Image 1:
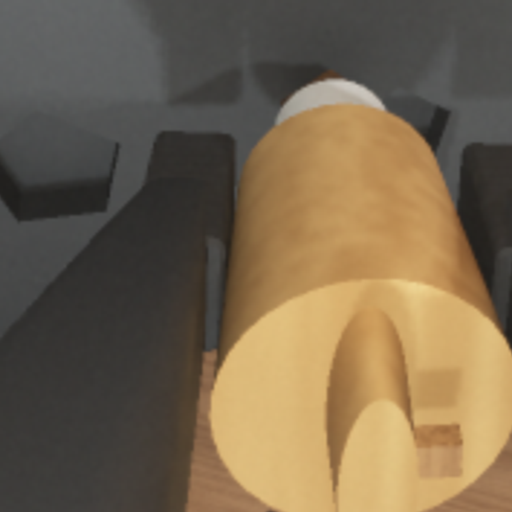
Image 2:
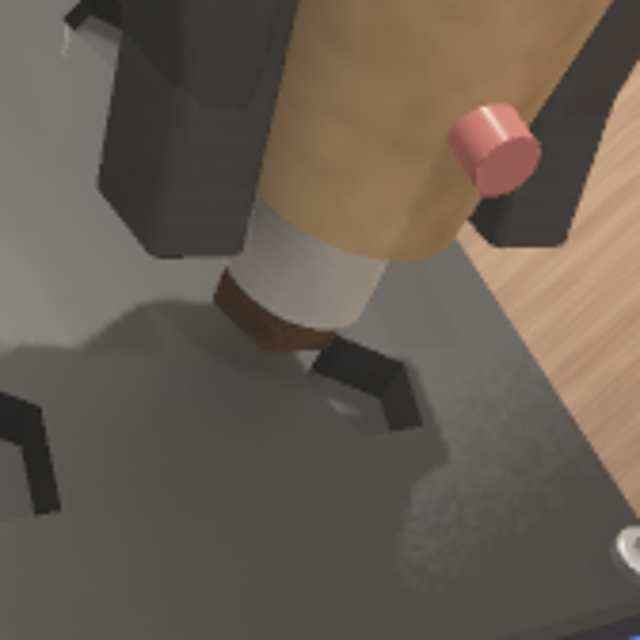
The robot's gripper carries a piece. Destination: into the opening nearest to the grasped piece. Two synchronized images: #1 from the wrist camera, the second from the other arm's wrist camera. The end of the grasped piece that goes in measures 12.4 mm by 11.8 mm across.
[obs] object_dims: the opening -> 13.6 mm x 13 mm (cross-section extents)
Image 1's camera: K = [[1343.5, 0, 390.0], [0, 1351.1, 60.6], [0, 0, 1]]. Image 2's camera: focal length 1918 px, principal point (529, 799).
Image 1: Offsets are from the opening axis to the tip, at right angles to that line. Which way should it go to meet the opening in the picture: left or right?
Right
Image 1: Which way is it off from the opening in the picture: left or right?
Left
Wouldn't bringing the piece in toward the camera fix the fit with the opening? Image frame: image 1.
No
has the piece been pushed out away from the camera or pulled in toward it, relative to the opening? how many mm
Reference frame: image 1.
pulled in toward the camera, 8.3 mm
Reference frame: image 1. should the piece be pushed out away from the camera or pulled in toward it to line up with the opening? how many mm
pushed out away from the camera, 8.3 mm
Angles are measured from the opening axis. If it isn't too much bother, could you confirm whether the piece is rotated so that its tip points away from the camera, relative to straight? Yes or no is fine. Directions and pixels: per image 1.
Yes
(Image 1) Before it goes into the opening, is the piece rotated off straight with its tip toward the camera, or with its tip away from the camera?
It's rotated with its tip away from the camera.
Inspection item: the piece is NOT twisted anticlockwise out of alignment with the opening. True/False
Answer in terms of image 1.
True
